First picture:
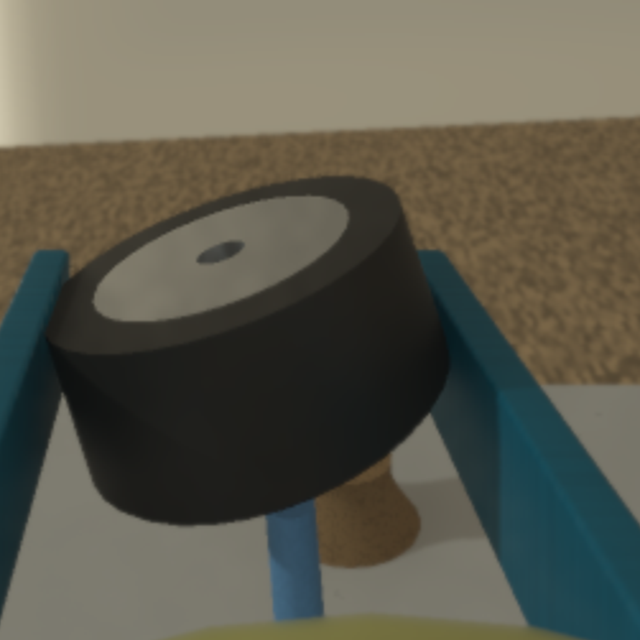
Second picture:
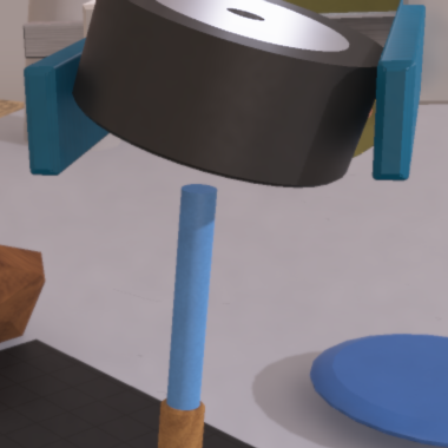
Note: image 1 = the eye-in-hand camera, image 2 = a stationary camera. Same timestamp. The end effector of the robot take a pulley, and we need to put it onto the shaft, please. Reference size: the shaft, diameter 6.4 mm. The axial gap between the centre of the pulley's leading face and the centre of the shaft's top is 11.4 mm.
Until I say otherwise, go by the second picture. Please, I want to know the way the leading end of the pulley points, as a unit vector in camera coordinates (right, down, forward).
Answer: [-0.23, 0.85, 0.48]
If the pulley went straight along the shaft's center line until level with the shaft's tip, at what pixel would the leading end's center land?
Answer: (203, 194)
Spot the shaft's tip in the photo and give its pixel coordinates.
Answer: (199, 188)
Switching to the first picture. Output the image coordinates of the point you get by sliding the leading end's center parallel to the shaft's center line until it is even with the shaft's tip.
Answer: (276, 486)
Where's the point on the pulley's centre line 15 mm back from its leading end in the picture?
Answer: (233, 289)
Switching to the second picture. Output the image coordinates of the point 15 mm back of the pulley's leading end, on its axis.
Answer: (235, 44)
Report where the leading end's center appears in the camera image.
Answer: (208, 130)
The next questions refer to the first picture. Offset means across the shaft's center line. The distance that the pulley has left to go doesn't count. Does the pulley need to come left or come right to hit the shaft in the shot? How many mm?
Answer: Right, 1.5 mm
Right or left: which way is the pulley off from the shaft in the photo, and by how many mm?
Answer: Left, 1.5 mm
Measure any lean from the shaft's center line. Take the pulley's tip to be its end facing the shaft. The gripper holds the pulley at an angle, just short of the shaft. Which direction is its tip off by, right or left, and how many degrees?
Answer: Right, 13.7 degrees
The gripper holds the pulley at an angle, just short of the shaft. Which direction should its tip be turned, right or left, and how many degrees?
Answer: Left, 13.7 degrees
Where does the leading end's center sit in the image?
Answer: (269, 399)
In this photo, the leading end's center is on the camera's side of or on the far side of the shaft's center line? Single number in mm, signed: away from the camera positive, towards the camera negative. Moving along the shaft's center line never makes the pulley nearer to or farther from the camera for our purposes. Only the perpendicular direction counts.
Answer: 3.5
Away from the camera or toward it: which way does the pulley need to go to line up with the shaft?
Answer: toward
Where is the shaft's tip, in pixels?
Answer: (289, 502)
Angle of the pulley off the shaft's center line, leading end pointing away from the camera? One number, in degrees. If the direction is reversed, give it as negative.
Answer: -0.3
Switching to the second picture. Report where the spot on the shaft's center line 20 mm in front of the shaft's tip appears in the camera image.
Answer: (207, 75)
